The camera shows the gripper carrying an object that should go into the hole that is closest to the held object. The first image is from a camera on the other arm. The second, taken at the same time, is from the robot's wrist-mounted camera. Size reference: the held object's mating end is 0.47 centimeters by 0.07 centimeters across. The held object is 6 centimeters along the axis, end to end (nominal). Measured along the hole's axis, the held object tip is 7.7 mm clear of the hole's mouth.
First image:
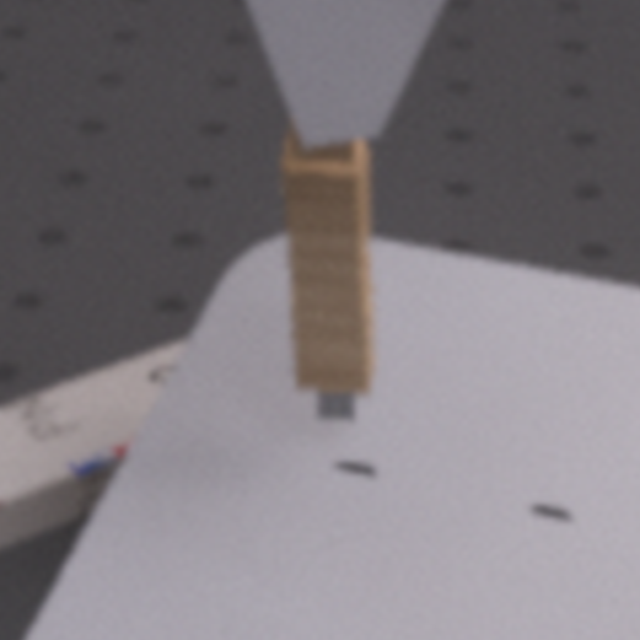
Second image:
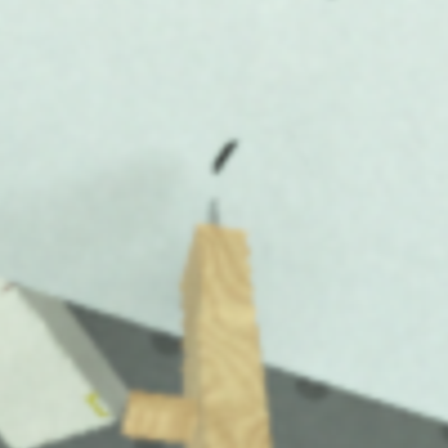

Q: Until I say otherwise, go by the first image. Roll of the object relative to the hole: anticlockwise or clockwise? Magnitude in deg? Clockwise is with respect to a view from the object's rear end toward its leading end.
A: Can't tell exactly from this view: probably between 9° anticlockwise and 41° anticlockwise. A closer look or another angle would help.

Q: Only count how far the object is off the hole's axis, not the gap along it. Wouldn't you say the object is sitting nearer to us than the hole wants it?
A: No
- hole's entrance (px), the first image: (356, 468)
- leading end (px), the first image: (337, 417)
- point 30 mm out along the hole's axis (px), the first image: (325, 301)
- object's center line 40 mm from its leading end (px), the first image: (325, 171)
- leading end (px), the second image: (209, 212)
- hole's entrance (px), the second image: (223, 156)
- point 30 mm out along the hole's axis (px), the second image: (238, 357)
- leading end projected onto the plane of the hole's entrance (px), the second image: (206, 165)
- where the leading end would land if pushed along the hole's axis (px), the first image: (344, 457)

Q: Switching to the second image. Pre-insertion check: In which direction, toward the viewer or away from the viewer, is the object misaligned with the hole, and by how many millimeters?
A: Away from the viewer, 1.1 mm

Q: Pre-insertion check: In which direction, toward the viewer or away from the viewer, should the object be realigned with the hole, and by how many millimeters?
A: Toward the viewer, 1.1 mm
